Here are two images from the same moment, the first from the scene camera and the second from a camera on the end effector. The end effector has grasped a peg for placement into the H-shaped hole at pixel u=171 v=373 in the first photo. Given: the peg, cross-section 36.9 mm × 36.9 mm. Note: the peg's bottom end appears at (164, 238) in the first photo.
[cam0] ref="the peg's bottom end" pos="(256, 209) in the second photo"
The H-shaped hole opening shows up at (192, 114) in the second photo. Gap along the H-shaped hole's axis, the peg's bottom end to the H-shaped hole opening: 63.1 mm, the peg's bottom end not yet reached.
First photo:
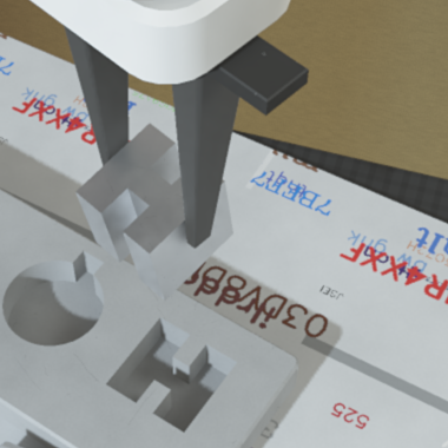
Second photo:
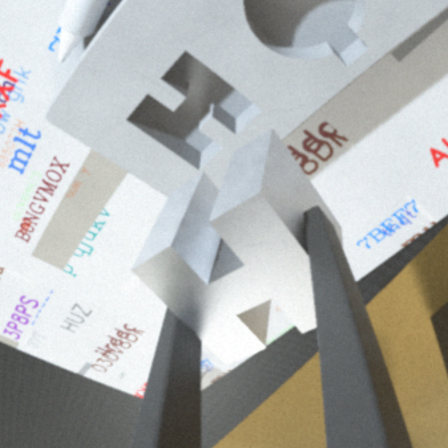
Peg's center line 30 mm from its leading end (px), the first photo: (153, 198)
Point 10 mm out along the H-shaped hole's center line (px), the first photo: (171, 361)
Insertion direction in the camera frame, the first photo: [0.02, 0.53, 0.85]
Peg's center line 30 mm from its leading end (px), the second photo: (244, 269)
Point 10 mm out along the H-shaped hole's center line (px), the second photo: (190, 124)
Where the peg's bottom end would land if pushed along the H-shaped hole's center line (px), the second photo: (251, 116)
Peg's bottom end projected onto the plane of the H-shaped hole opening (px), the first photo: (168, 325)
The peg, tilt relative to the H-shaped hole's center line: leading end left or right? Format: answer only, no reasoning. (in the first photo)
Right
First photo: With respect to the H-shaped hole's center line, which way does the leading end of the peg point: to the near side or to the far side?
Far side
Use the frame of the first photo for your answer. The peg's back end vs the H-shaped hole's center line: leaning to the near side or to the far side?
Near side
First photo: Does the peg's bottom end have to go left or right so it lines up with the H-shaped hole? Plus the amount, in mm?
Right, 1 mm
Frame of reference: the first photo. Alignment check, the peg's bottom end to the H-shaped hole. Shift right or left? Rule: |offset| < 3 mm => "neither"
neither
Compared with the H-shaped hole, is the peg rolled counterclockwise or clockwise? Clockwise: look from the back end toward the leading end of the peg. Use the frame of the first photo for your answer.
Clockwise
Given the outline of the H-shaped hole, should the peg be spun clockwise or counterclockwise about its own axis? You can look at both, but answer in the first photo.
Counterclockwise
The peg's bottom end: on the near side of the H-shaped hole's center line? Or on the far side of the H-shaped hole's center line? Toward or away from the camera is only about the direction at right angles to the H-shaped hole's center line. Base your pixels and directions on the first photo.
Far side
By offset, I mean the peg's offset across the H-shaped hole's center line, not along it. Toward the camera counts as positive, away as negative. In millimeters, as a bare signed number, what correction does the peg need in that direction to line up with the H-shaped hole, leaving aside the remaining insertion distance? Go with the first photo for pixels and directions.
23
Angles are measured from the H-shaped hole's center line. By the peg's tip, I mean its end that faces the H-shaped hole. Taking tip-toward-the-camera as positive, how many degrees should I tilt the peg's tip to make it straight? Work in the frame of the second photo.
7 degrees
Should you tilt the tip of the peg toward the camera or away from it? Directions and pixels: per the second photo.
toward
